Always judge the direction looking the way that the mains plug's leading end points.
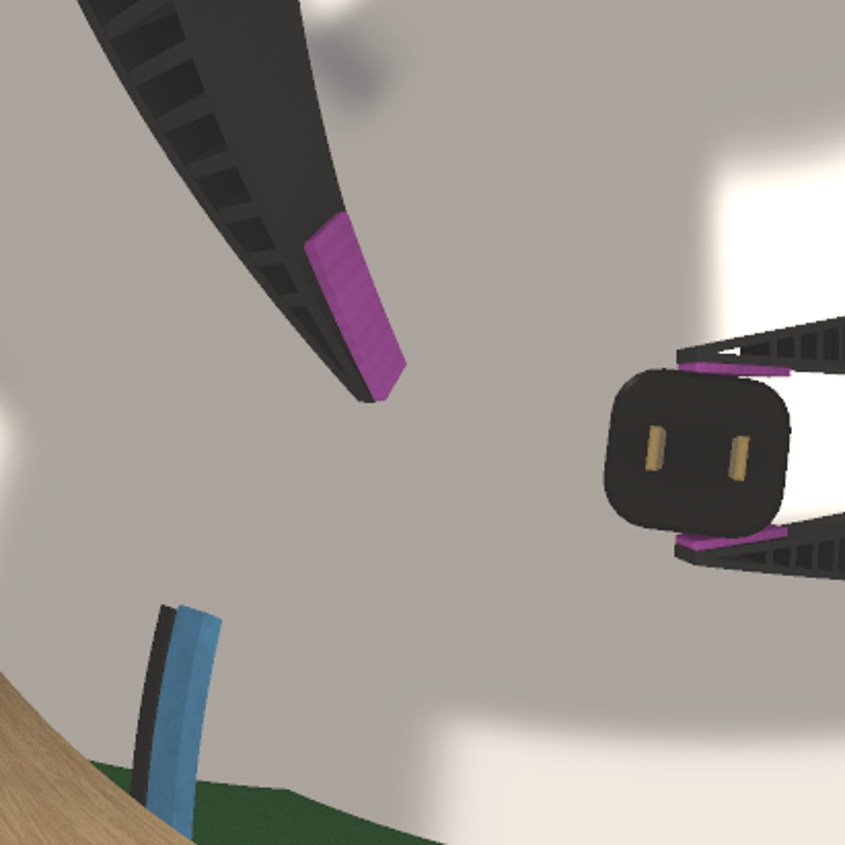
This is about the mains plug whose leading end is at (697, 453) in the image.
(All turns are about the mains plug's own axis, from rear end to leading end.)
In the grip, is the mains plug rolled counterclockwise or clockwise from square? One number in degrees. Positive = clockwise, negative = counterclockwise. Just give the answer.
-6
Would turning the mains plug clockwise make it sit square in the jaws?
yes
